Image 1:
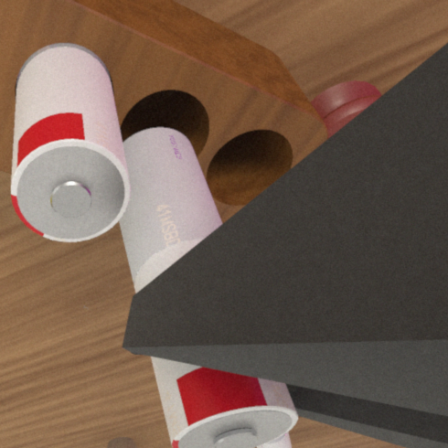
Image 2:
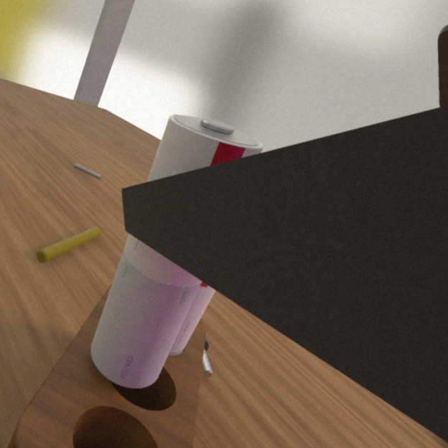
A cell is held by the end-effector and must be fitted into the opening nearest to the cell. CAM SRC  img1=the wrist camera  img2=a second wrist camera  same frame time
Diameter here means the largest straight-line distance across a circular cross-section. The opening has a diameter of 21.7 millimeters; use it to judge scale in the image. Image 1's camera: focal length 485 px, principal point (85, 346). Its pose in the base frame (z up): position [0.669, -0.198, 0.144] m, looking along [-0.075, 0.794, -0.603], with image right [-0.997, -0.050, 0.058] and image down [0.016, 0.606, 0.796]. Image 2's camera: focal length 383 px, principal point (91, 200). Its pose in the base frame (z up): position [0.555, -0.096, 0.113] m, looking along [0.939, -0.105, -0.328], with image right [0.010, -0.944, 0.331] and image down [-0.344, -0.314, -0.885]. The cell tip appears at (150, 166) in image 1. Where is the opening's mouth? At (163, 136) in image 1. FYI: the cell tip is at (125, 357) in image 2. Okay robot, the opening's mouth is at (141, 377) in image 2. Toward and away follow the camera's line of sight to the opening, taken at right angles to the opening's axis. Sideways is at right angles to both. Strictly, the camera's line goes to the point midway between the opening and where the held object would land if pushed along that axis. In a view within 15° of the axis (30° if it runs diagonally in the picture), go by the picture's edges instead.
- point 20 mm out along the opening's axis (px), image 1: (178, 186)
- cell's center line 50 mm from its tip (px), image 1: (203, 336)
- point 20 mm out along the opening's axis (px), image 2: (168, 323)
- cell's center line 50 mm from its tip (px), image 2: (184, 208)
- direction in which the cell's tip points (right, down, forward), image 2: [-0.25, 0.88, 0.41]
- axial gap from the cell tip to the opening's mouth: 3 mm
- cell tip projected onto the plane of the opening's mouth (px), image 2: (121, 365)
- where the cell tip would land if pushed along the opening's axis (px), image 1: (148, 159)
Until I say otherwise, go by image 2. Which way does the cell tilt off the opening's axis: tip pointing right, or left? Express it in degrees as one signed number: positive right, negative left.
3
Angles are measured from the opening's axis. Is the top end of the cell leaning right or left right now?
Left
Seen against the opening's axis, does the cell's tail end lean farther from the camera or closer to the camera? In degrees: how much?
closer, 6°
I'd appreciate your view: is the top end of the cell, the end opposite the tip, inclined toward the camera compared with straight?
Yes
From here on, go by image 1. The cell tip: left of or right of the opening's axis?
left
